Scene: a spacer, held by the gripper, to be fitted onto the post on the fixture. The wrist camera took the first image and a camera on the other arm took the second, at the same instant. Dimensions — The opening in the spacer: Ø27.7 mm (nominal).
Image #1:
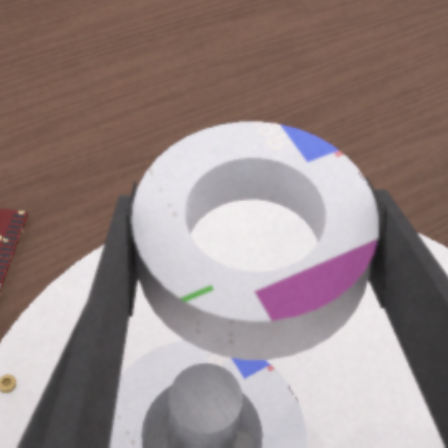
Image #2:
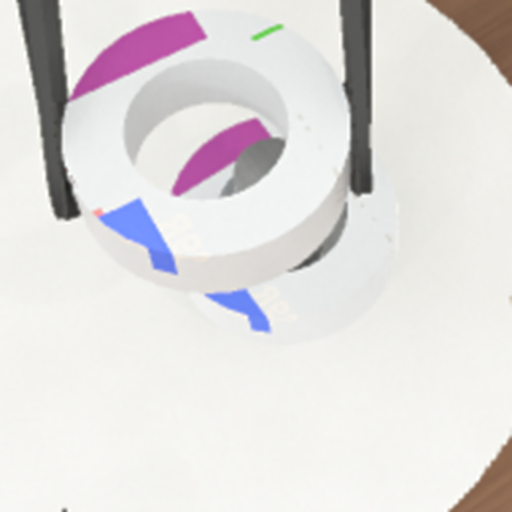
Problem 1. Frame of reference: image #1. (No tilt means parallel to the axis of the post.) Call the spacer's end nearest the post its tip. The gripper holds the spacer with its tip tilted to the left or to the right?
The tip is tilted to the right.
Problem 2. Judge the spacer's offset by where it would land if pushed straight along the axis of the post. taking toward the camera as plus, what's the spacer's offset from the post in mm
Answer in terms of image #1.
-17 mm
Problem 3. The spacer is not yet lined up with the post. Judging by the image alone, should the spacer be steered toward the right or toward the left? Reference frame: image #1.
Toward the left
